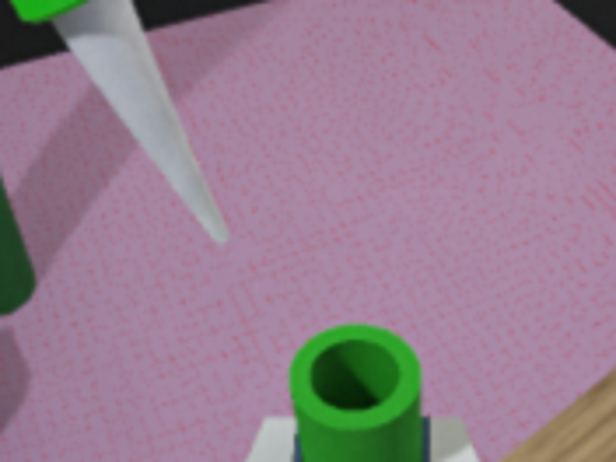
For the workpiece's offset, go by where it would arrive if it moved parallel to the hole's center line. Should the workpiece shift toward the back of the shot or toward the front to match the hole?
Toward the front
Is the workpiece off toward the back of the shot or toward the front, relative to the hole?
Toward the back
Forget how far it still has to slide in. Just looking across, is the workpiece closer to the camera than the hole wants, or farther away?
farther away
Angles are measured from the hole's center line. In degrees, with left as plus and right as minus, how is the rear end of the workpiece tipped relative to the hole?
+18.4°
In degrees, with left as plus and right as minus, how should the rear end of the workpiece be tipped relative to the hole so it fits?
-18.4°
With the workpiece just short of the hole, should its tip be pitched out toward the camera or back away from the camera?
Back away from the camera
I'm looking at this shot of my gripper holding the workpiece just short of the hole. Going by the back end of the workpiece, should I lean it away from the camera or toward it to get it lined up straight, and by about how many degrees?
Toward the camera, 12.7°
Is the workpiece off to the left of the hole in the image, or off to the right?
It's off to the left.
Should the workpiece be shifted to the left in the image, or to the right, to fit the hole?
It should be shifted to the right.
